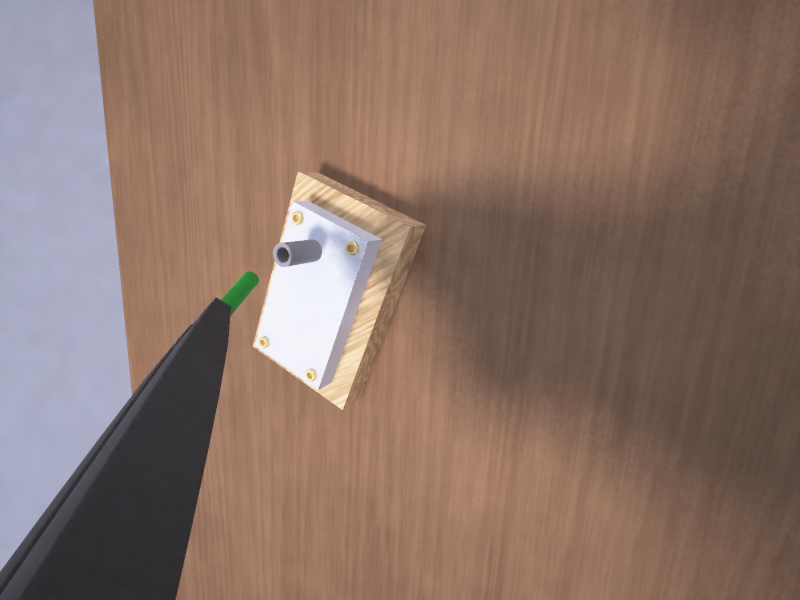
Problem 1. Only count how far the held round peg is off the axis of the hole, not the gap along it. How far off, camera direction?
2 mm too close to the camera.
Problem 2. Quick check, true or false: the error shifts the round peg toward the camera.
True
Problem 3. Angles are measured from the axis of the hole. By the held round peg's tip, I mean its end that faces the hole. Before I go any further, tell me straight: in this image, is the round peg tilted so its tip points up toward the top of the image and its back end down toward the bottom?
Yes
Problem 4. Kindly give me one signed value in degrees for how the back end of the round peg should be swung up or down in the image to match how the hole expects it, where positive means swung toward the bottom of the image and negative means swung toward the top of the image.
-24°
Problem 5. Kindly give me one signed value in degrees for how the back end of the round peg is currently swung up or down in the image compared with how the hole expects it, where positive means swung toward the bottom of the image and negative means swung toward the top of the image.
+24°
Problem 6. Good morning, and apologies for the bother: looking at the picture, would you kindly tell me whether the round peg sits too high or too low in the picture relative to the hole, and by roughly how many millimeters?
Too low, by 6 mm
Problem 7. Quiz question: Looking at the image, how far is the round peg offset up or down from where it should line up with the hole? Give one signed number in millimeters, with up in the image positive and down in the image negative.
-6 mm
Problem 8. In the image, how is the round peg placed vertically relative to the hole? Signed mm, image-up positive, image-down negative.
-6 mm
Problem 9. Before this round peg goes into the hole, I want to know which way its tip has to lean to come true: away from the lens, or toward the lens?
Toward the lens
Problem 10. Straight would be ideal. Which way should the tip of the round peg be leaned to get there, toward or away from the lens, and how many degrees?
Toward the lens, 13°
